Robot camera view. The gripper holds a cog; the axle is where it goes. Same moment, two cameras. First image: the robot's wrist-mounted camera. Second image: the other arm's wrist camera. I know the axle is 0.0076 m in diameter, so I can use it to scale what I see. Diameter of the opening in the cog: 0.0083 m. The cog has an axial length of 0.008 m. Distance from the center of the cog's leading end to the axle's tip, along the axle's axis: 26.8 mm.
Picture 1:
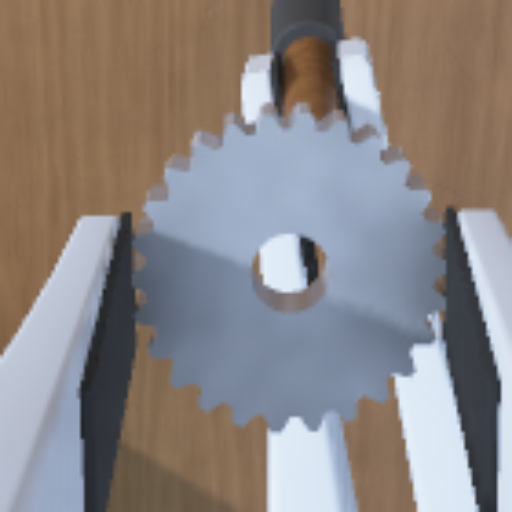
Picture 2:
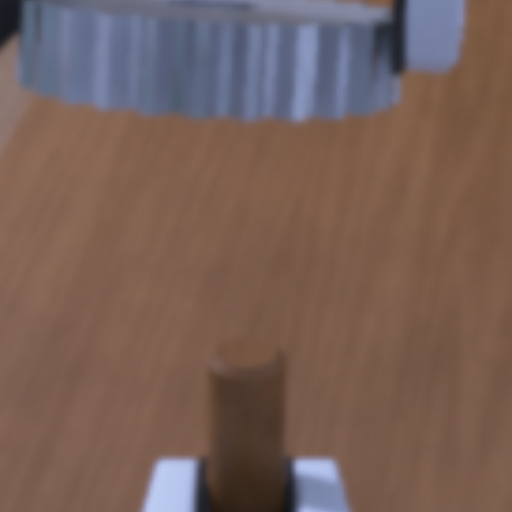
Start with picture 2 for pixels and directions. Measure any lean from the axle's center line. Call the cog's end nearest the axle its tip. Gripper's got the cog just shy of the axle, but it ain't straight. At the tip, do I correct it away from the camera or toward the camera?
Away

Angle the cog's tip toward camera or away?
away

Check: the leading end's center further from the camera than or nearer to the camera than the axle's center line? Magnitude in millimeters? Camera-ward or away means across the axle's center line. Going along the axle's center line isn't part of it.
Nearer, 0.1 mm

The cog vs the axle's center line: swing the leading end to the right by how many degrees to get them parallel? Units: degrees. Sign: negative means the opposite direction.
+3.5

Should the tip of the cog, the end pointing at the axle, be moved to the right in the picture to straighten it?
Yes
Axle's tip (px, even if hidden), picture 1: (313, 151)
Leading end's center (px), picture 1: (288, 254)
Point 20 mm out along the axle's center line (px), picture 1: (317, 220)
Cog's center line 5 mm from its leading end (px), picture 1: (290, 266)
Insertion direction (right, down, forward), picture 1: [-0.03, -0.22, 0.98]
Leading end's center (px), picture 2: (208, 88)
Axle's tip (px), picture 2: (246, 351)
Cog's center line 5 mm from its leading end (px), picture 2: (211, 32)
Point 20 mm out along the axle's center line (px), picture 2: (246, 158)
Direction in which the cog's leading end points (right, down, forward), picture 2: [-0.06, 0.98, 0.18]
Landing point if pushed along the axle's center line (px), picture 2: (211, 352)
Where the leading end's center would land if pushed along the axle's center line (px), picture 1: (287, 156)
